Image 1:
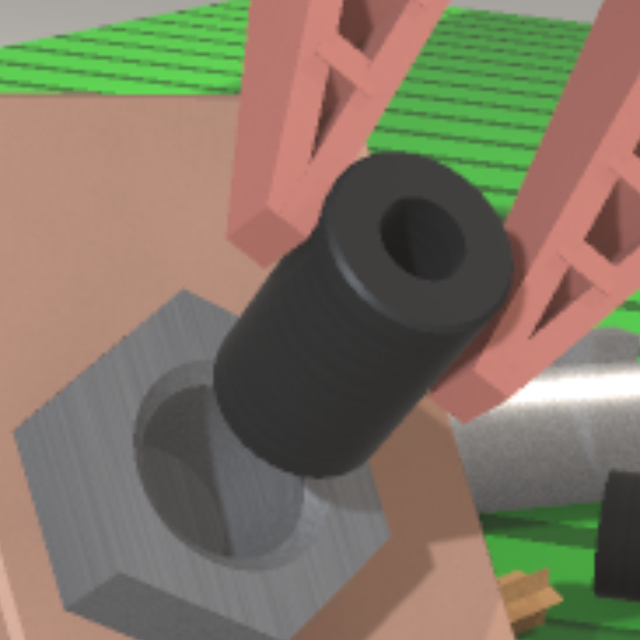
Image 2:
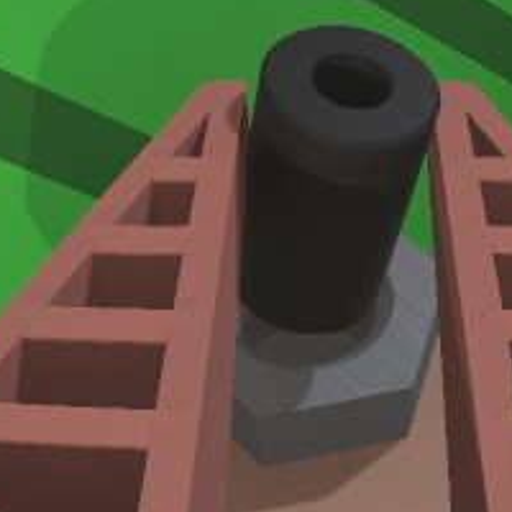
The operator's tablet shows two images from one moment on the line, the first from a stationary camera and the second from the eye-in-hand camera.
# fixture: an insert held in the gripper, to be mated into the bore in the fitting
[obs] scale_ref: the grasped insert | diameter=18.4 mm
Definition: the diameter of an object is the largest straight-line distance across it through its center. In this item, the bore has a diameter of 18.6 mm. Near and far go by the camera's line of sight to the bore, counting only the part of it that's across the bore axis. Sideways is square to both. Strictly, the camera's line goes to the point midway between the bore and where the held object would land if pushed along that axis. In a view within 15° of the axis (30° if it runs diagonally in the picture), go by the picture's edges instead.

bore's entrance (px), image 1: [234, 464]
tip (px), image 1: [301, 394]
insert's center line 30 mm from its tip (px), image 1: [422, 240]
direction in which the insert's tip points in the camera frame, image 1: [-0.46, 0.32, 0.83]
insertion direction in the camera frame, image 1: [-0.61, 0.24, 0.76]
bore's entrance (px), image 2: [305, 296]
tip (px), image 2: [304, 271]
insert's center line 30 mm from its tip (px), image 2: [351, 81]
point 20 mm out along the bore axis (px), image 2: [301, 190]
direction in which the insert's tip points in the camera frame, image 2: [-0.18, 0.75, 0.64]
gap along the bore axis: 10.6 mm
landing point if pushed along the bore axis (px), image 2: [306, 324]
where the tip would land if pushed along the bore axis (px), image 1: [248, 432]

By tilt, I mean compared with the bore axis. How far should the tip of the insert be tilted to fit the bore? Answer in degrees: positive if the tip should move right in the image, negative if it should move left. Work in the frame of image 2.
+10°

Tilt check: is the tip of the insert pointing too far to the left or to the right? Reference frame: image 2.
left

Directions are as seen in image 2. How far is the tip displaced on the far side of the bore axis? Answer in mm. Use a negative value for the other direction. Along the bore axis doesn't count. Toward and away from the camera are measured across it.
-4.3

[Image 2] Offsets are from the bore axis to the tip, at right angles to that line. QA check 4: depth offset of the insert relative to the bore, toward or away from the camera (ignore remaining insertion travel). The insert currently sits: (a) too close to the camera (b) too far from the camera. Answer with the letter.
a

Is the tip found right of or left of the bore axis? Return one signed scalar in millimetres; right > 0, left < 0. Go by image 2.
0.0

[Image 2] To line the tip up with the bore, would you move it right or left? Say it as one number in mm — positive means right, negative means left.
0.0
